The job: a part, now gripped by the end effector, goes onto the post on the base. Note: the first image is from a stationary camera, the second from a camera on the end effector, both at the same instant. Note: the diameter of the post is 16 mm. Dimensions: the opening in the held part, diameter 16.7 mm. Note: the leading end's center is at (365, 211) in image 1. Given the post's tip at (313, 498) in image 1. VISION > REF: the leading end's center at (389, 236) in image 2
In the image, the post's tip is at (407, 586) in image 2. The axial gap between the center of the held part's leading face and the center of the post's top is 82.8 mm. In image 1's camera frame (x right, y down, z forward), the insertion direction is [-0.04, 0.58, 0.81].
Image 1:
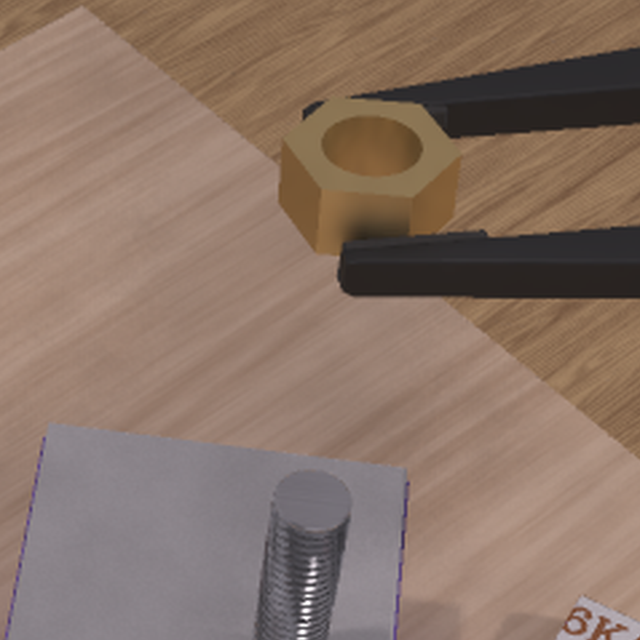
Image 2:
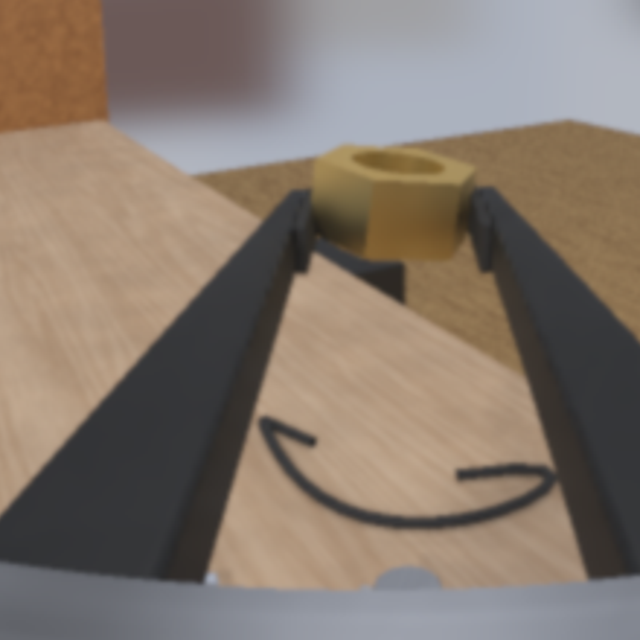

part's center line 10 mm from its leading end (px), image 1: (370, 163)
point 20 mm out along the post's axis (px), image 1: (324, 433)
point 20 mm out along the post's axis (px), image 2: (408, 518)
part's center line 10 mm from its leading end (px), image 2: (396, 182)
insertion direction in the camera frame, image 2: [0.02, 0.97, 0.23]
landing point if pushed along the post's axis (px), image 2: (393, 585)
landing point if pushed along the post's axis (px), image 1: (314, 512)
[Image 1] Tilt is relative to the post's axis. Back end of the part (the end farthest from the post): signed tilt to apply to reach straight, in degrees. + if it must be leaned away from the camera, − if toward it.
-7°
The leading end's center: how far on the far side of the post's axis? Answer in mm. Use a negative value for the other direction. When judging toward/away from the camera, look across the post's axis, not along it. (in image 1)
-3
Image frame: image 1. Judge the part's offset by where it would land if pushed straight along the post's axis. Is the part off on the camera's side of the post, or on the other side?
the camera's side
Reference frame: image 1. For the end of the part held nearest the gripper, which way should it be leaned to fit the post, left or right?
right
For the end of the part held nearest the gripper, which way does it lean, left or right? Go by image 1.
left
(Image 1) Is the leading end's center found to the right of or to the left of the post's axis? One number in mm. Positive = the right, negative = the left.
1
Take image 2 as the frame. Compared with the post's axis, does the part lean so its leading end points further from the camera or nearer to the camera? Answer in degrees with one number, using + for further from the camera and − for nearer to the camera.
-1
